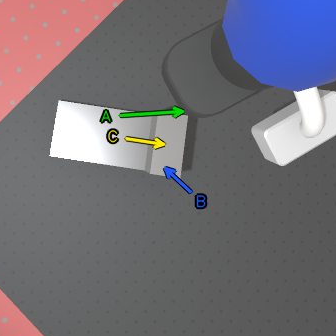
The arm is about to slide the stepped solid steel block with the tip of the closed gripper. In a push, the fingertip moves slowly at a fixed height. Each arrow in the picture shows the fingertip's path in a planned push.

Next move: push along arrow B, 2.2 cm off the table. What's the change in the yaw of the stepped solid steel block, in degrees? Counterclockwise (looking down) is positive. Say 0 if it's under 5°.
0
